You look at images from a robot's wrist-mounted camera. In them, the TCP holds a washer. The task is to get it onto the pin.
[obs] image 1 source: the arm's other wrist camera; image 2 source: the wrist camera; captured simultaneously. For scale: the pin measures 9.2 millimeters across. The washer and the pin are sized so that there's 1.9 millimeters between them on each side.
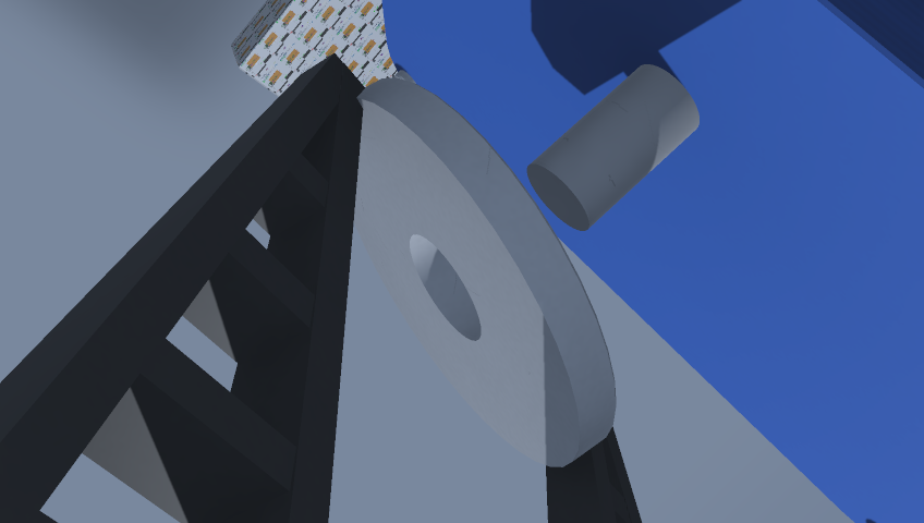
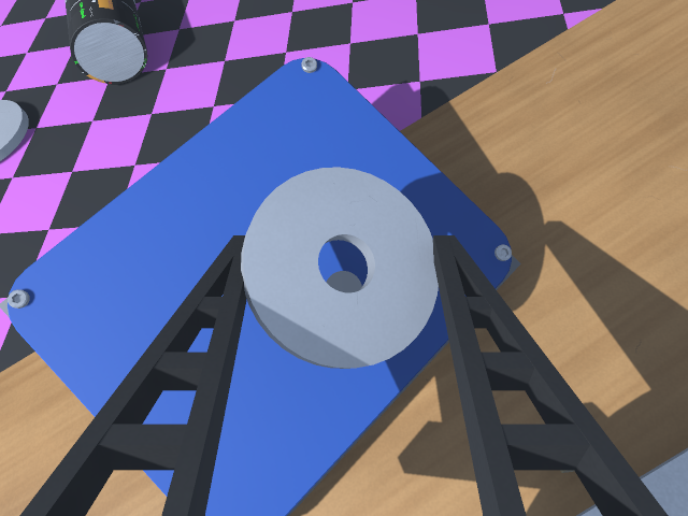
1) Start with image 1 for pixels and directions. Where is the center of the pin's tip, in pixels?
(557, 197)

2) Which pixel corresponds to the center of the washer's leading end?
(480, 265)

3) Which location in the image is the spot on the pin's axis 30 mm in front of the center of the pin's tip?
(342, 392)

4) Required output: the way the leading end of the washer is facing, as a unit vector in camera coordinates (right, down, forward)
[0.81, -0.50, 0.31]

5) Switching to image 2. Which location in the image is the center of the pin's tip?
(343, 289)

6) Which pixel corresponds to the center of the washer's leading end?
(340, 267)

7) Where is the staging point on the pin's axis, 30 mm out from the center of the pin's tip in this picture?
(362, 262)

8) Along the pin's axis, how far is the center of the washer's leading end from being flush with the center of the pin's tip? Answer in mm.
10 mm

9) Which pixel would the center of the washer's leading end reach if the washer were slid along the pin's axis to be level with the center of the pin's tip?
(336, 276)

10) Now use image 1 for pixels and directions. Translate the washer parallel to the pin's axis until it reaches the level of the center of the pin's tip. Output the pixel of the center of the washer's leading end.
(548, 204)

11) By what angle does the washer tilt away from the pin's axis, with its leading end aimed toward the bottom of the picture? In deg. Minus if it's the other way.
+10

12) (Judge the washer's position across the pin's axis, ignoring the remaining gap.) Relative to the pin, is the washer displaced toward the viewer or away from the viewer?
Away from the viewer

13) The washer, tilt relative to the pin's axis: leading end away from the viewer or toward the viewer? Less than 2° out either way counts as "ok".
Away

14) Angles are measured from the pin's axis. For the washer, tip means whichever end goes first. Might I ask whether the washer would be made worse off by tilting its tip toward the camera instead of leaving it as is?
No

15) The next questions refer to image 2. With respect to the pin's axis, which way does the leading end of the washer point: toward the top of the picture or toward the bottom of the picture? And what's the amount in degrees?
Down, 1°
